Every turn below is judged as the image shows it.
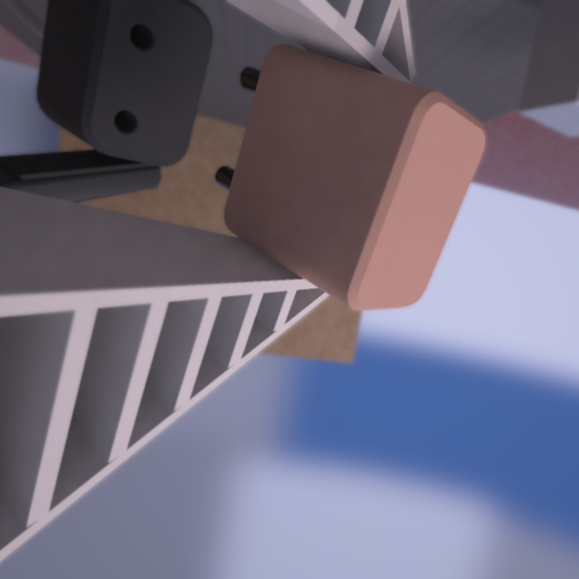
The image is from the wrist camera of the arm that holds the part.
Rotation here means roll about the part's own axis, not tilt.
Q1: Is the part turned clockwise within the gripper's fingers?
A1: no
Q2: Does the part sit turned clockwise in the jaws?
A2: no
